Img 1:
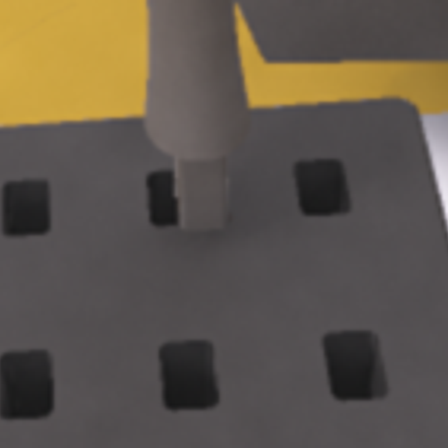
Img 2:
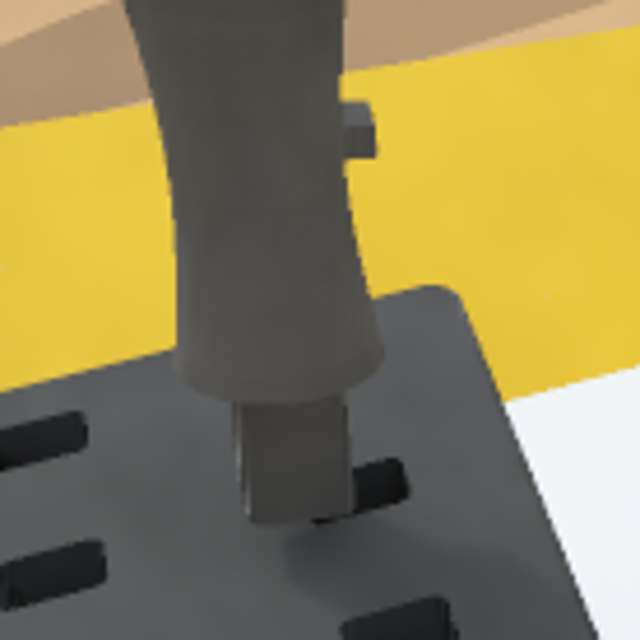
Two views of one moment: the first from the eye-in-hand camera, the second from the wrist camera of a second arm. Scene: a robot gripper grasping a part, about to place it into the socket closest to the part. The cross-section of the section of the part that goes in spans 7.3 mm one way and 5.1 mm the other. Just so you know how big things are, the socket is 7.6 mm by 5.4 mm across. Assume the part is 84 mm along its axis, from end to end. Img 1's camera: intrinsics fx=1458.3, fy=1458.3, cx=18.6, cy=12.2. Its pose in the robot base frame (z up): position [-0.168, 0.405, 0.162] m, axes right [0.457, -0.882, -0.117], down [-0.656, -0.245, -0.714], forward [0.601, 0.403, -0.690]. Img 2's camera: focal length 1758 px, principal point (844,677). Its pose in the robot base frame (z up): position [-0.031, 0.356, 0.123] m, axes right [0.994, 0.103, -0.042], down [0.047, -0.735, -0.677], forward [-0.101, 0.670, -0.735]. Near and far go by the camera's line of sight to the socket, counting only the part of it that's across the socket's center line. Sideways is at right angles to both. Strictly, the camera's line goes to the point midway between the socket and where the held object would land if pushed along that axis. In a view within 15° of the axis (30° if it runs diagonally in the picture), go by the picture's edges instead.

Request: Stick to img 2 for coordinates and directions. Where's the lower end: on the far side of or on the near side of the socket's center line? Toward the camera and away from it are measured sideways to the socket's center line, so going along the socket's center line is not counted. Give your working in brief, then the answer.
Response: Img 2: lower end at (299,499), socket at (355,490)
Img 1: lower end at (202,206), socket at (172,197)
Let g be the gap along the axis, d the offset away from img 2's camera, and s the offset to the right in img 2
s ≈ -3.9 mm
In img 2 it looks 0.5 mm out along the axis: 0.78 g + 0.62 d + 0.01 s = 0.5
In img 1 it looks 3.0 mm across the axis (right is positive): -1.0 d - 0.05 s = 3.0
Solving: g = 2.9 mm, d = -2.8 mm
Answer: near side

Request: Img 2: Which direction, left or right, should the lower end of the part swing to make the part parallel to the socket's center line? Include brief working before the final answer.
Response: Lower end at (299,499)
30 mm back along its center line: (248,95)
If it were straight, that would be at (159,108)
The difference has a component of 88.7 px right
At about 17.7 px/mm, that's 88.7 / 17.7 = 5.0 mm
Its top leans asin(5.0 / 30) = 10° that way, so its lower end points left
Answer: right
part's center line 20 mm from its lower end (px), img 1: (193,51)
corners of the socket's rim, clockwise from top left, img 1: (145,171), (195,168), (201,224), (149,227)
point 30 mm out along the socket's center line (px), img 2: (233,115)
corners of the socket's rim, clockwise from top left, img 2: (297,482), (399,454), (414,499), (309,527)
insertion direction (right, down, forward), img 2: [0.04, 0.68, 0.74]
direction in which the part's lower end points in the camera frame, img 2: [-0.11, 0.72, 0.69]
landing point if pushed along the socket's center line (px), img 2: (310,530)
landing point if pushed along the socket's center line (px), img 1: (203,224)

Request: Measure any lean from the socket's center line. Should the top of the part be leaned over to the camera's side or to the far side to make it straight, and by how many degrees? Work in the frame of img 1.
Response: To the camera's side, 10 degrees.

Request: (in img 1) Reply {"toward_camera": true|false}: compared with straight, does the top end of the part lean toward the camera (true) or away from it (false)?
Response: {"toward_camera": false}

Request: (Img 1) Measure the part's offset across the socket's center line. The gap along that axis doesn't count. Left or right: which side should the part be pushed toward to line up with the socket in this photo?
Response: left

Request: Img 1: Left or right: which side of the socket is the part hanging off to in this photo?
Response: right
